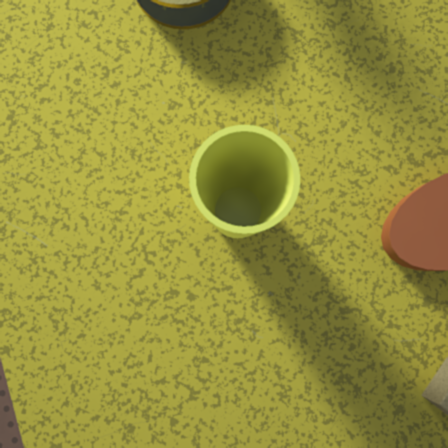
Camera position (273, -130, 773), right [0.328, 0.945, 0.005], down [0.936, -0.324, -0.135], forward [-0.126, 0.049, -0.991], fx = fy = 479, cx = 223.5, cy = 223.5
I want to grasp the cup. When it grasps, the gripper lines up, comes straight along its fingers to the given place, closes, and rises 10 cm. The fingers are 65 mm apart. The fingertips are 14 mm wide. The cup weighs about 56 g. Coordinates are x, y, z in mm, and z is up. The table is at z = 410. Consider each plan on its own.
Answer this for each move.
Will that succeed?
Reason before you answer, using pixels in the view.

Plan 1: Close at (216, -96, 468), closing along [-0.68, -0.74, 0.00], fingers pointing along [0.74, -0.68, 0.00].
Open fingertips: (195, 167) and (287, 206)
Their height above the table: 58 mm
Way in: clear.
The fingers overlap it by 20 mm from their tips.
Width at the pads: 49 mm
Once gripped, the pads press on it about 20° from head-on.
Weight: about 56 g
Center of mass: (240, 197)
The pads can hold that.
Answer: Yes

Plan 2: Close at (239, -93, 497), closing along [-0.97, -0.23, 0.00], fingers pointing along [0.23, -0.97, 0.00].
Open fingertips: (231, 165) and (292, 258)
Their height above the table: 87 mm
Way in: a finger hits the cup at (264, 142).
Answer: No

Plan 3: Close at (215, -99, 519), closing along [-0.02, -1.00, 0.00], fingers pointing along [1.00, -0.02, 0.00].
Open fingertips: (182, 185) and (296, 149)
Their height above the table: 109 mm
Way in: clear.
The fingers overlap it by 23 mm from their tips.
Width at the pads: 57 mm
Once gripped, the pads press on it about 20° from head-on.
Weight: about 56 g
Center of mass: (240, 197)
The pads can hold that.
Answer: Yes

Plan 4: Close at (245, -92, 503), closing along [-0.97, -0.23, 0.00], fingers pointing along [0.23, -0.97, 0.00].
Open fingertips: (237, 172) and (299, 267)
Their height above the table: 93 mm
Way in: a finger hits the cup at (277, 145).
Answer: No
